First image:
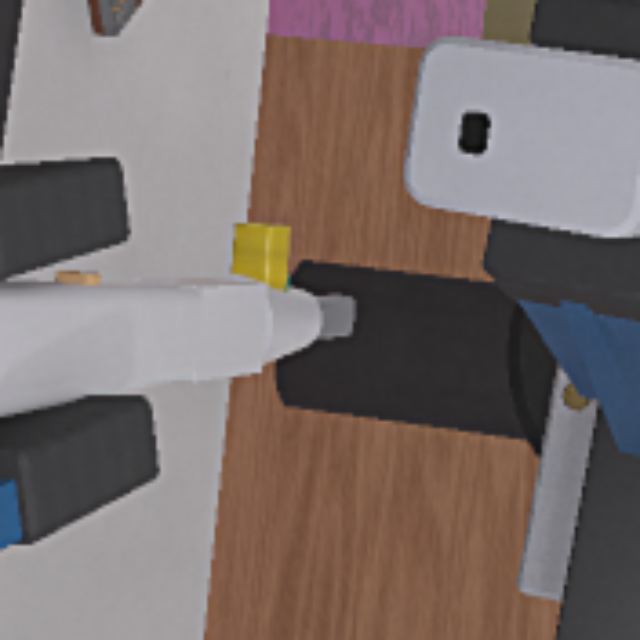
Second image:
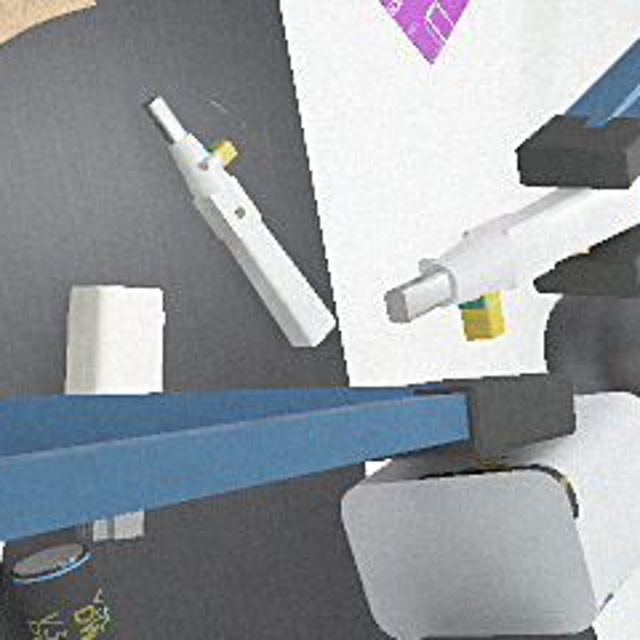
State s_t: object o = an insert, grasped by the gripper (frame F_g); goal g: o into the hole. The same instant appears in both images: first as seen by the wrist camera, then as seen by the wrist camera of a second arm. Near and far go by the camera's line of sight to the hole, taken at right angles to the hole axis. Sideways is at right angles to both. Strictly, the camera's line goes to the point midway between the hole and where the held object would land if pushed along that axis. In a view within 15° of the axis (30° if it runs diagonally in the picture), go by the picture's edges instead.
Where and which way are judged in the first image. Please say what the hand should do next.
Twist the insert 5° clockwise, as seen from its back end. Shift the insert 19.5 mm up in the image and 15.5 mm towards the camera. Then slide it straight in.
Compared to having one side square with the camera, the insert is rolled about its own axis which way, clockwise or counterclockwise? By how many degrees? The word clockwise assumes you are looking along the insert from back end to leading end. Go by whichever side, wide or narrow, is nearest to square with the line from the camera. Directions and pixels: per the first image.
10° clockwise
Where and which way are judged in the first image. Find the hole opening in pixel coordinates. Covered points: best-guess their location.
(474,133)
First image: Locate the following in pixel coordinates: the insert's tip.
(341,315)
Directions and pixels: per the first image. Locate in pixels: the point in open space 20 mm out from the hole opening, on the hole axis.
(399,124)
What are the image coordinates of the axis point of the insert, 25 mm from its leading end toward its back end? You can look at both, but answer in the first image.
(228,325)
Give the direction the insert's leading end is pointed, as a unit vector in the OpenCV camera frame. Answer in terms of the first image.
[0.41, 0.08, 0.91]
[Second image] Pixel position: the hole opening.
(520,466)
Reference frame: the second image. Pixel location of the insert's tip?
(396,307)
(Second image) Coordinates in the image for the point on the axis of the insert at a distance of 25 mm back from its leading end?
(492,258)
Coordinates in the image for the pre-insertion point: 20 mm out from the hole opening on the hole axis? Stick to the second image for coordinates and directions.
(587,408)
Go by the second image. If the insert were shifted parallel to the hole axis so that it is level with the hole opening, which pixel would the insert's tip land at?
(390,310)
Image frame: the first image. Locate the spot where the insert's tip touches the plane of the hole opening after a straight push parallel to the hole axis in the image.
(346,314)
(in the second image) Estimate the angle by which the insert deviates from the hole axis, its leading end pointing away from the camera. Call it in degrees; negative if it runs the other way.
-1
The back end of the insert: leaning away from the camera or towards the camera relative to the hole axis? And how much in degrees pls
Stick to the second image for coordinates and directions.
1° away
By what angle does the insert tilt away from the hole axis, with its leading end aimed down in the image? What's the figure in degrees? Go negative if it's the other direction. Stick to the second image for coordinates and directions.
0
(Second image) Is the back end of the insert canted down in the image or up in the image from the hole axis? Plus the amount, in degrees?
0°
